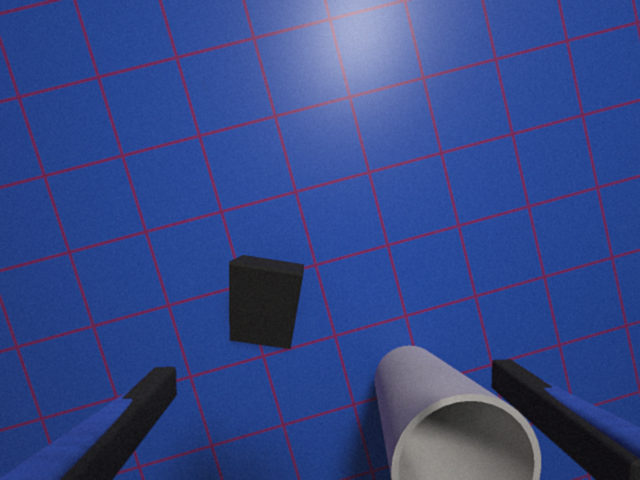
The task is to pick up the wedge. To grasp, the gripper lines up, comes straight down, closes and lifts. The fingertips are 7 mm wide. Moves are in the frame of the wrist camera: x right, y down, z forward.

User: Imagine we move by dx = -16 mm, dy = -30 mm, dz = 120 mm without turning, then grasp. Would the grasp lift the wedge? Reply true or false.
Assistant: false
